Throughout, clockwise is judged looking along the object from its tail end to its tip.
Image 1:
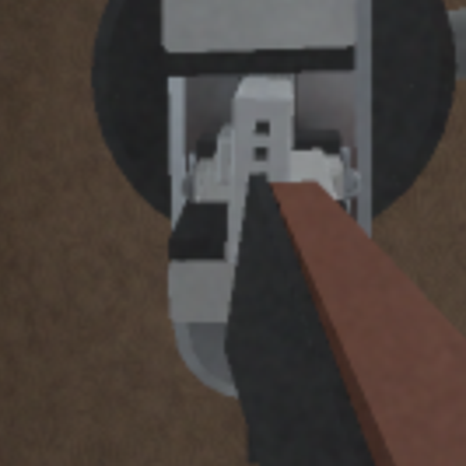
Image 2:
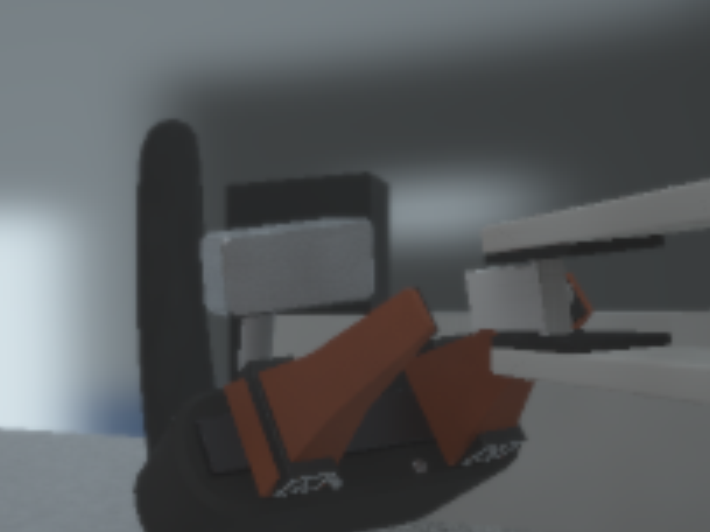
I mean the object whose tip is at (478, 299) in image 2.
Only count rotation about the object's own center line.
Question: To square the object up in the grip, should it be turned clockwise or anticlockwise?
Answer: Clockwise
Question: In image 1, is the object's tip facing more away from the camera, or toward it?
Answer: Toward
